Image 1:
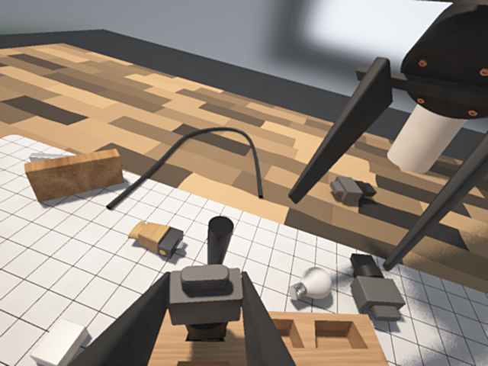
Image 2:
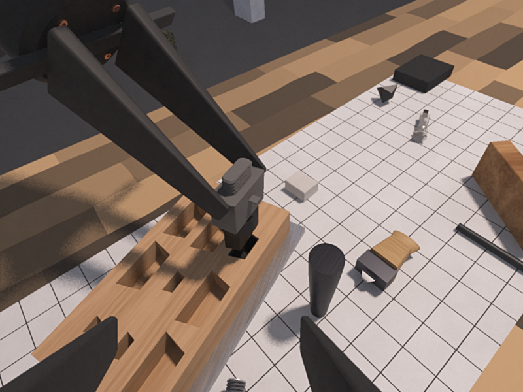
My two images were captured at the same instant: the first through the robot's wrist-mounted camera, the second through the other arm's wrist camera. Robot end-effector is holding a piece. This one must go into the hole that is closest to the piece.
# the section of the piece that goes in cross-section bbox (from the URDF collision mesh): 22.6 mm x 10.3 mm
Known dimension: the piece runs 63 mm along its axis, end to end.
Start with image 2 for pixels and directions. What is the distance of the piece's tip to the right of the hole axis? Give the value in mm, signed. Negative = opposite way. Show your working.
Lower end at (240, 239), hole at (244, 245)
Gap along the axis ≈ 7.3 mm
Pushed straight in, it lands at (241, 245)
Its miss has a component of 3.0 px to the left
Scale that way ≈ 1.41 px/mm
Offset = 3.0 / 1.41 = 2.1 mm
Final answer: -2.1
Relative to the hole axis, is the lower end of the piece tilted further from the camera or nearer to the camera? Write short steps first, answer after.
If it were straight, the piece would be seen about 36° from end-on
It's seen about 39° from end-on
Its top leans 39 - 36 = 3° further from the camera, so its lower end points nearer to the camera
Final answer: nearer
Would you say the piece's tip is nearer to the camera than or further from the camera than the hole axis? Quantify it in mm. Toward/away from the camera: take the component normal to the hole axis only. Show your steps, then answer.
Image 2: lower end at (240, 239), hole at (244, 245)
Image 1: lower end at (207, 329), hole at (206, 331)
Let g be the gap along the axis, d the offset away from image 2's camera, and s the offset to the right in image 2
s ≈ -2.2 mm
In image 2 it looks 4.7 mm out along the axis: 0.56 g + 0.83 d + 0.01 s = 4.7
In image 1 it looks 0.7 mm out along the axis: 0.36 g - 0.69 d + 0.63 s = 0.7
Solving: g = 7.3 mm, d = 0.8 mm
Final answer: further, 0.8 mm
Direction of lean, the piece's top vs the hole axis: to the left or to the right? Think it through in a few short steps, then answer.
Lower end at (240, 239)
50 mm back along its center line: (237, 185)
If it were straight, that would be at (231, 190)
The difference has a component of 7.3 px to the right
At about 1.7 px/mm, that's 7.3 / 1.7 = 4.3 mm
Its top leans asin(4.3 / 50) = 5° that way, so its lower end points to the left
Final answer: right
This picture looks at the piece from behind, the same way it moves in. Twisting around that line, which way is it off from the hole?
Counterclockwise.
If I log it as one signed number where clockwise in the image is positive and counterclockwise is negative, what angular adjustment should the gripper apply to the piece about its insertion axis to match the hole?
3°
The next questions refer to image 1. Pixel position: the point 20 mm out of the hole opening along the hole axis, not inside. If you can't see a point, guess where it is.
(208, 317)
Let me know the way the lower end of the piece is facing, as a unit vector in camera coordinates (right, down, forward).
[-0.06, 0.80, 0.60]
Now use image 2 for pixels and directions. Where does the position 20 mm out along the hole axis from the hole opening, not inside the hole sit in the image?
(241, 228)
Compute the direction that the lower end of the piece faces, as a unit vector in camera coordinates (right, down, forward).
[-0.01, 0.73, 0.69]
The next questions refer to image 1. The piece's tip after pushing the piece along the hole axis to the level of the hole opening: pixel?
(207, 334)
